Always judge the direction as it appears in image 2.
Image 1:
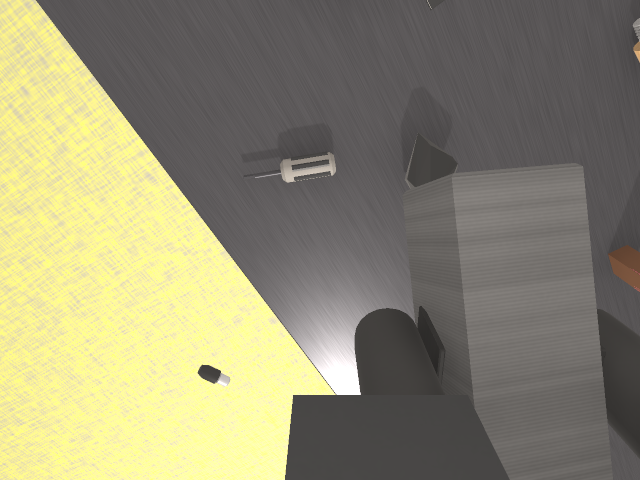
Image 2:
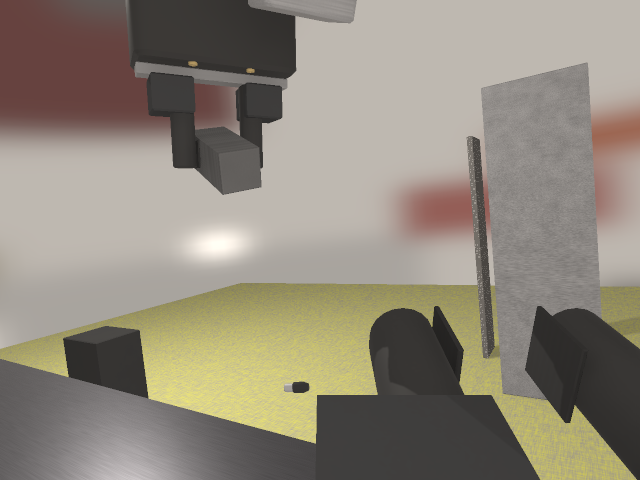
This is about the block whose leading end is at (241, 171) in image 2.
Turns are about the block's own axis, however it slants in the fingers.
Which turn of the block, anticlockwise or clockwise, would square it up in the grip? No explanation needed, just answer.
Clockwise
